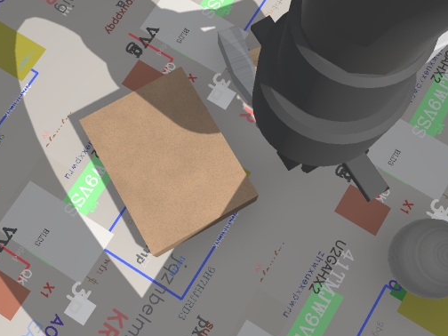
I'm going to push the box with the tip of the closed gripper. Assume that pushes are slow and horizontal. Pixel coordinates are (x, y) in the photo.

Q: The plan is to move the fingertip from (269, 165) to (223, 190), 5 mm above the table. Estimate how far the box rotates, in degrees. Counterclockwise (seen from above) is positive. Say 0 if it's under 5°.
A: -13
